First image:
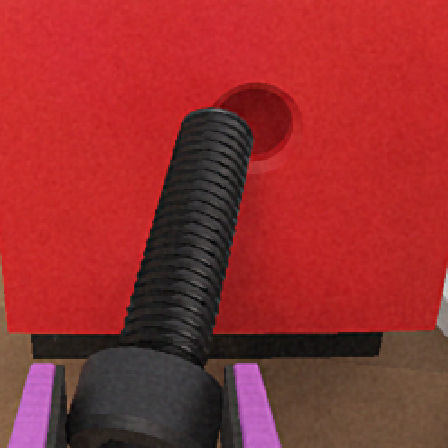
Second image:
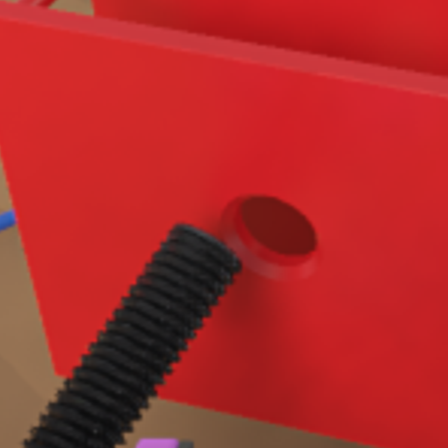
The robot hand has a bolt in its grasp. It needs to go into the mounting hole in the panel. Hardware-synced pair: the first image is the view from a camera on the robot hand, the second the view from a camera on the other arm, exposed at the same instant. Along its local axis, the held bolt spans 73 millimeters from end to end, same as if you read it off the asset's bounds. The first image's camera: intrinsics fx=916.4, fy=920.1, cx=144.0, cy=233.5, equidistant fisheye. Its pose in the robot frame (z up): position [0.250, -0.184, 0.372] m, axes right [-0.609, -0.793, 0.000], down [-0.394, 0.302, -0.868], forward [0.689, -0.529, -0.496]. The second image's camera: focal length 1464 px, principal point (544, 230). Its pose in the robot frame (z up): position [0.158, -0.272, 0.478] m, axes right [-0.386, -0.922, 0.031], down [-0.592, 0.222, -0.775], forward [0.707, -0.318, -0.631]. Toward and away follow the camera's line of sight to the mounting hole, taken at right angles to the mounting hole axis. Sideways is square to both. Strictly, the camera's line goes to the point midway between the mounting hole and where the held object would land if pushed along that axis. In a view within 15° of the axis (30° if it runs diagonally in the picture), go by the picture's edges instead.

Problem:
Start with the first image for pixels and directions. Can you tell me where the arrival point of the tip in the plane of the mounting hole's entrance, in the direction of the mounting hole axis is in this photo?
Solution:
(214, 117)
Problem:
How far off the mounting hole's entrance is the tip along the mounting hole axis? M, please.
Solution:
0.0085 m
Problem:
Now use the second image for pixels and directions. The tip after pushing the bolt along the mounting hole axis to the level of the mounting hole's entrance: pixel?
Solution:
(227, 218)
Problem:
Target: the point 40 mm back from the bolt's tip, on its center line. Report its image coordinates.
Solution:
(86, 423)
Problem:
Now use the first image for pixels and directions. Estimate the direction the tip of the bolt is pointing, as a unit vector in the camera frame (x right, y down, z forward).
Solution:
[0.22, -0.77, 0.59]
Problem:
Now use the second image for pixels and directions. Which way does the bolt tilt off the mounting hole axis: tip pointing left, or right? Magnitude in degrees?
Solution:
right, 0.1 degrees
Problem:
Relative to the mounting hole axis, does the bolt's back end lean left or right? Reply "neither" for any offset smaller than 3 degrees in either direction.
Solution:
neither
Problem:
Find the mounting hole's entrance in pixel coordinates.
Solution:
(271, 238)
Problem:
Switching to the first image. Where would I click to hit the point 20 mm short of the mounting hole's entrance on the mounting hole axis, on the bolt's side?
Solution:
(265, 169)
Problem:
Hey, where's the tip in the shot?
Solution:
(216, 133)
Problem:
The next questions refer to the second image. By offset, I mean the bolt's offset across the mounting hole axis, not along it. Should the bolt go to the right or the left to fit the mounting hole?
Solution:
It should go to the right.
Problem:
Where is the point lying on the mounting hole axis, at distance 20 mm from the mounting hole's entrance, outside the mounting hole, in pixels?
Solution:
(228, 304)
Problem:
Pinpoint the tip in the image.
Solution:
(208, 245)
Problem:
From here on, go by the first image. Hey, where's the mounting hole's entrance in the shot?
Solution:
(254, 129)
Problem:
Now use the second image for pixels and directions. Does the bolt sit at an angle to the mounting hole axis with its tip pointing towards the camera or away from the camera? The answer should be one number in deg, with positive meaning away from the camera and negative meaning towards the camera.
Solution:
-26.1
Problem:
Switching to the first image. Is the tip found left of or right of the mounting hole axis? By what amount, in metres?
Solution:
left, 0.0079 m
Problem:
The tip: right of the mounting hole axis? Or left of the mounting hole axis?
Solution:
left
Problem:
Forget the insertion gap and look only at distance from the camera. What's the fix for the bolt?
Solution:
Move it away from the camera.
